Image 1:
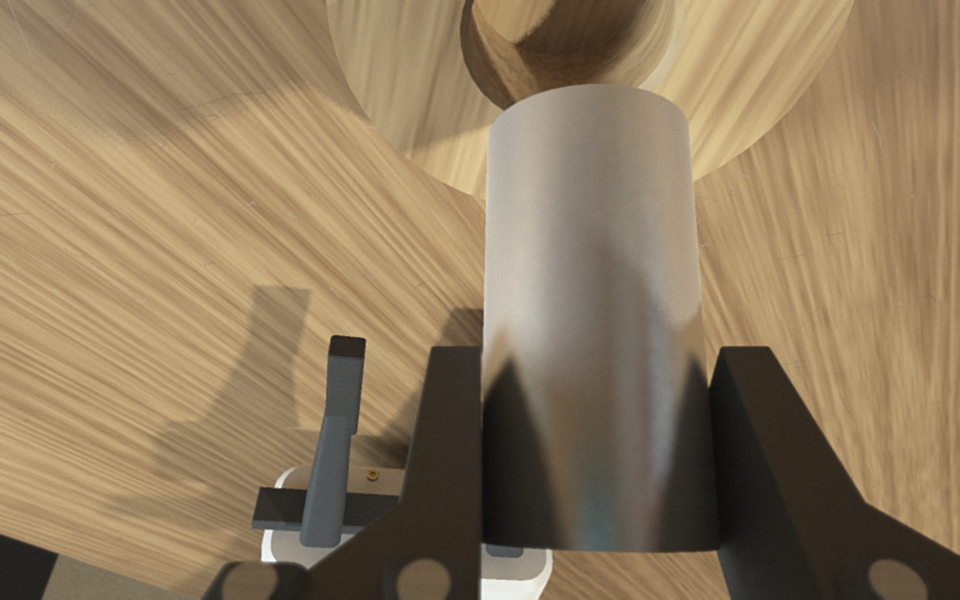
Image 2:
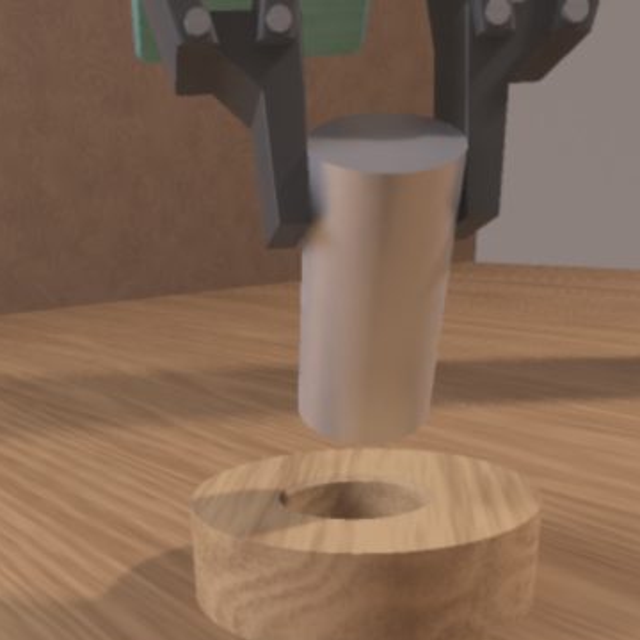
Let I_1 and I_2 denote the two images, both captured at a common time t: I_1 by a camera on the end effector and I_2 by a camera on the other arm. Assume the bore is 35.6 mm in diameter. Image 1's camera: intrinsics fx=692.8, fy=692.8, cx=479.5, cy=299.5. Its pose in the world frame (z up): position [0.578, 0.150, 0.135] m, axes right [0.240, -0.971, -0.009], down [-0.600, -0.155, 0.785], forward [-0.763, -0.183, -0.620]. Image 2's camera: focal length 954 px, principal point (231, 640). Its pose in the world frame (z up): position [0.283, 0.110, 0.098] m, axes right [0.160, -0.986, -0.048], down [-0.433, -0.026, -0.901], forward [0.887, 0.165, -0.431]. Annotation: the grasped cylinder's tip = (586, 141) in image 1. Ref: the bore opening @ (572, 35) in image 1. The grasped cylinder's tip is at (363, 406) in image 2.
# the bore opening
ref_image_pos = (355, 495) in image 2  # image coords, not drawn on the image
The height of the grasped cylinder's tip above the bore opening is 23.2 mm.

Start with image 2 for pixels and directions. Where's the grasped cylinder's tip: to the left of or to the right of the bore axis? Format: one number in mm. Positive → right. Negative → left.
1.7

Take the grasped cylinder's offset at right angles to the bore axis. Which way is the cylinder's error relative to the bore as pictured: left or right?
Right

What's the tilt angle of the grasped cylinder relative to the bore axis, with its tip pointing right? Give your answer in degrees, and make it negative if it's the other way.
-3.6

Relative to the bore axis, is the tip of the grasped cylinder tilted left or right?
Left

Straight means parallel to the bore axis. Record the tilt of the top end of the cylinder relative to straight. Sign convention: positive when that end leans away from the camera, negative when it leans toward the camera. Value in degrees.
-21.5°

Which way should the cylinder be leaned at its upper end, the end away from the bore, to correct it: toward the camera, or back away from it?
Back away from it

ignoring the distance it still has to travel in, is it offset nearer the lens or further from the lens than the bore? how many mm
nearer the lens, 3.9 mm
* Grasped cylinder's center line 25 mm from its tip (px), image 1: (590, 294)
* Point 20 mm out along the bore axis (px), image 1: (581, 106)
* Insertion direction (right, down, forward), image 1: [0.01, -0.78, 0.62]
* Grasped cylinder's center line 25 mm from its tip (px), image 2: (371, 308)
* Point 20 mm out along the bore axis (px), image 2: (355, 415)
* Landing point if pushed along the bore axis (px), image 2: (361, 499)
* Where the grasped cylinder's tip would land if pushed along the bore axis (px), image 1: (574, 57)

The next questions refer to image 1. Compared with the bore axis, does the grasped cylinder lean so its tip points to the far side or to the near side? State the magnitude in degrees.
21.1° to the near side

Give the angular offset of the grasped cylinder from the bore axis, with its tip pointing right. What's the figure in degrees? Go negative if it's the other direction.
5.4

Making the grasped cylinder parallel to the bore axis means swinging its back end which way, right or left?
Right
